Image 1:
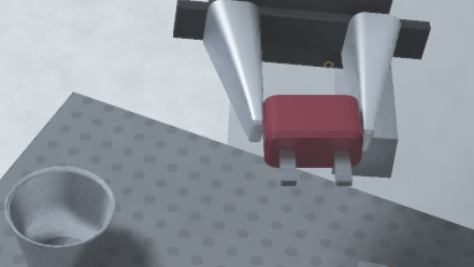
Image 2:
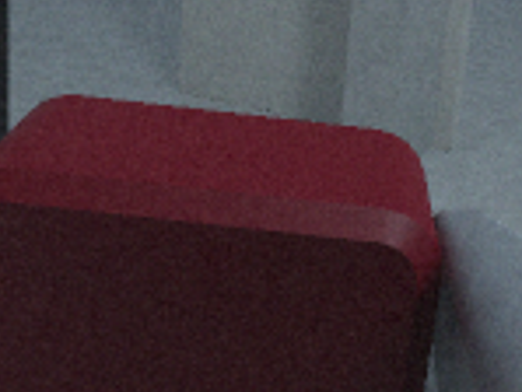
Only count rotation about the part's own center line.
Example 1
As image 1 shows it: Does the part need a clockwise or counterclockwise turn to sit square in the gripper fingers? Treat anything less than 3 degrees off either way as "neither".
Clockwise
